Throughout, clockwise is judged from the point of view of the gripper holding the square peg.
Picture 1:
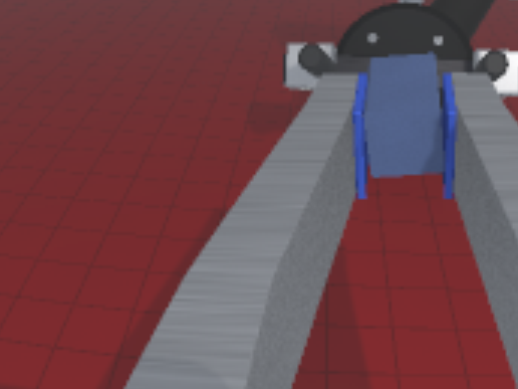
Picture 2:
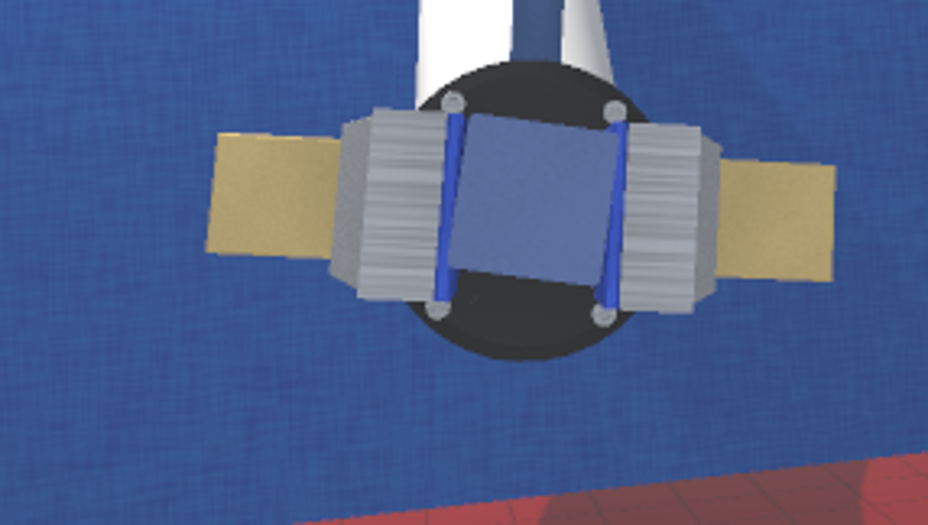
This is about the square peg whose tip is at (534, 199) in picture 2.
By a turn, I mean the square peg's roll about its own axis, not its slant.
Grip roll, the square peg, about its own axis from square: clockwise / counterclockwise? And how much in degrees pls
counterclockwise, 5°
